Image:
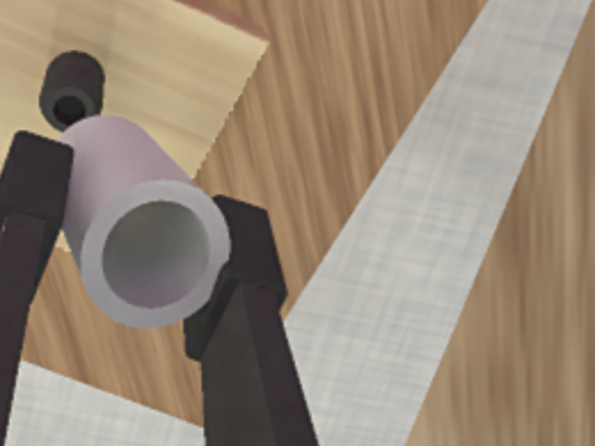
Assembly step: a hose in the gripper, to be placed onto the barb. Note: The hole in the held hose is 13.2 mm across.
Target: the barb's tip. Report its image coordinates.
(69, 110)

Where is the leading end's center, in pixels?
(102, 171)

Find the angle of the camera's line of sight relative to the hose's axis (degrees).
21.8

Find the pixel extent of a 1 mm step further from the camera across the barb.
4.7

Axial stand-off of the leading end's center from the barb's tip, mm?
32 mm

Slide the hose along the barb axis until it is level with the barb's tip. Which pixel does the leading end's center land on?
(109, 88)

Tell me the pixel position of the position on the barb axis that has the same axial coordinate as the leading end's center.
(53, 198)

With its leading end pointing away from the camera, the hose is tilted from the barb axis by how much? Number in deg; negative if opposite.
12.8

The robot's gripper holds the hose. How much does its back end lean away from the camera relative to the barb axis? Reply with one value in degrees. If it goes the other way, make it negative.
-12.8

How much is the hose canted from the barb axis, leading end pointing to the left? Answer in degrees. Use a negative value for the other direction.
12.5

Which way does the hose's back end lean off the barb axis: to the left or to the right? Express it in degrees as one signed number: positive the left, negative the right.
-12.5

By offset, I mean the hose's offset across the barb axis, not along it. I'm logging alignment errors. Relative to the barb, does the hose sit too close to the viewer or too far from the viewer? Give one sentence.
It sits too close to the viewer.
